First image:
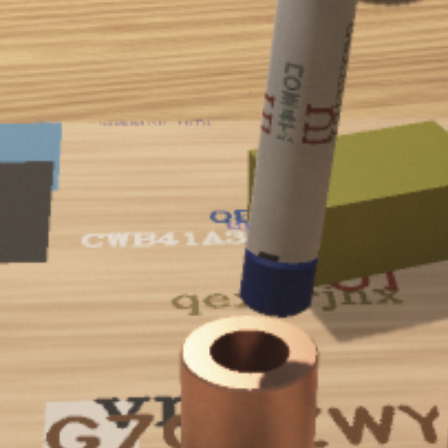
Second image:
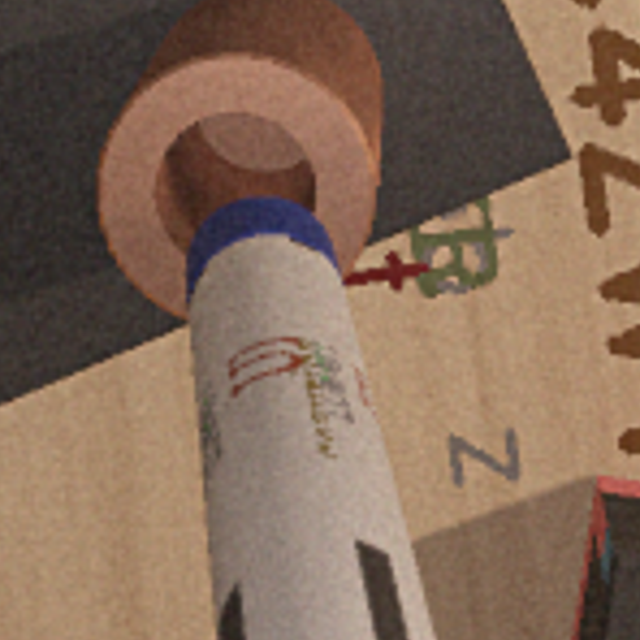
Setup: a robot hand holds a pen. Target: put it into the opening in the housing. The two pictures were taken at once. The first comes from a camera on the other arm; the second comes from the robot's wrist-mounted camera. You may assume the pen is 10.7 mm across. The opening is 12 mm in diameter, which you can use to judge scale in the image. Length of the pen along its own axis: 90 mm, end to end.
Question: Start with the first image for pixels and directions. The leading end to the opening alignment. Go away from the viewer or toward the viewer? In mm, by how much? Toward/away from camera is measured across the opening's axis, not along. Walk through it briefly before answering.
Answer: The first image: leading end at [274, 304], opening at [249, 351]
The second image: leading end at [259, 263], opening at [235, 192]
Let g be the gap along the axis, d the offset away from the first image's camera, and s the offset to the right in the first image
s ≈ 3.5 mm
In the first image it looks 6.9 mm out along the axis: 0.84 g + 0.55 d - 0.01 s = 6.9
In the second image it looks 3.2 mm across the axis (right is positive): 0.94 d + 0.35 s = 3.2
Solving: g = 6.9 mm, d = 2.1 mm
=> toward, 2.1 mm
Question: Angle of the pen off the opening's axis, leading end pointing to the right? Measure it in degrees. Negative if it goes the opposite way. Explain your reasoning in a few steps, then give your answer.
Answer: Leading end at [274, 304]
30 mm back along its center line: [302, 108]
If it were straight, that would be at [279, 115]
The difference has a component of 22.5 px to the right
At about 7.29 px/mm, that's 22.5 / 7.29 = 3.1 mm
Its tail end leans asin(3.1 / 30) = 6° that way, so its leading end points to the left
=> -6
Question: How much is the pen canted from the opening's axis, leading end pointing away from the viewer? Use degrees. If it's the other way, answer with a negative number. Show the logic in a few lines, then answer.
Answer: Leading end at [274, 304]
30 mm back along its center line: [302, 108]
If it were straight, that would be at [279, 115]
The difference has a component of 10.9 px away from the viewer
At about 2.97 px/mm, that's 10.9 / 2.97 = 3.7 mm
Its tail end leans asin(3.7 / 30) = 7° that way, so its leading end points toward the viewer
=> -7
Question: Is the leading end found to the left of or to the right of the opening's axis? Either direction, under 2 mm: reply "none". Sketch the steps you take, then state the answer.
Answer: Leading end at [274, 304], opening at [249, 351]
Gap along the axis ≈ 6.9 mm
Pushed straight in, it lands at [273, 344]
Its miss has a component of 23.5 px to the right
Scale that way ≈ 6.69 px/mm
Offset = 23.5 / 6.69 = 3.5 mm
=> right
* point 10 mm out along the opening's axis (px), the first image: [250, 293]
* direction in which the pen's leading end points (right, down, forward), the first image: [-0.14, 0.89, 0.44]
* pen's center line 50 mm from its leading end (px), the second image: [320, 615]
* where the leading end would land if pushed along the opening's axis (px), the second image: [265, 238]
